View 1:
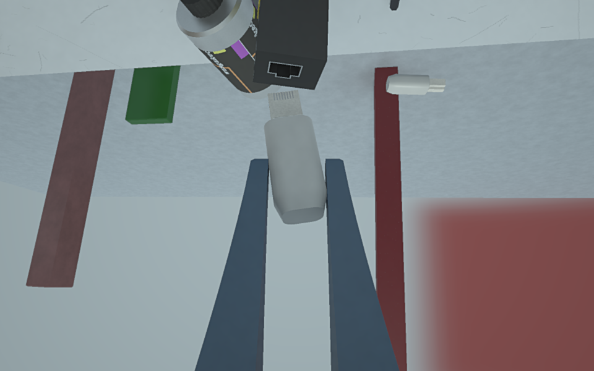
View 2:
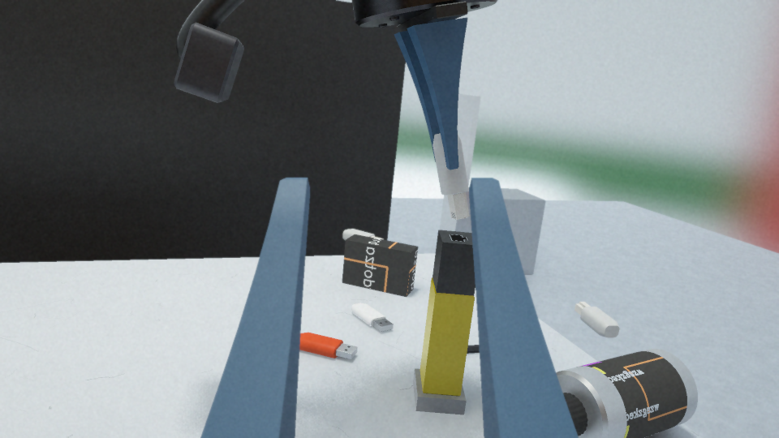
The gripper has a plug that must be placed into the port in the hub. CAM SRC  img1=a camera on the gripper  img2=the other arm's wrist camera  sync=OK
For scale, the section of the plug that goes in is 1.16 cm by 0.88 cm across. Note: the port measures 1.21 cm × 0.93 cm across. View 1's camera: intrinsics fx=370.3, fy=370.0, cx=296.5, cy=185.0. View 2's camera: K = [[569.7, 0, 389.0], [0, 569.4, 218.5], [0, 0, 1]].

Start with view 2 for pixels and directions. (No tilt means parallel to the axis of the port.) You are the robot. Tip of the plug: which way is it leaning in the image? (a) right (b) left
a

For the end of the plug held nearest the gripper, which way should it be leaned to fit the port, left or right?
right

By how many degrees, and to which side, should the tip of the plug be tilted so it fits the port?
17° to the left

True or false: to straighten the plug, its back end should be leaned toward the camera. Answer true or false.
true

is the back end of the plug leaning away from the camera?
yes

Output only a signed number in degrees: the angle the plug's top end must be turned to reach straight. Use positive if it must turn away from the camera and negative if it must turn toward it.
-6
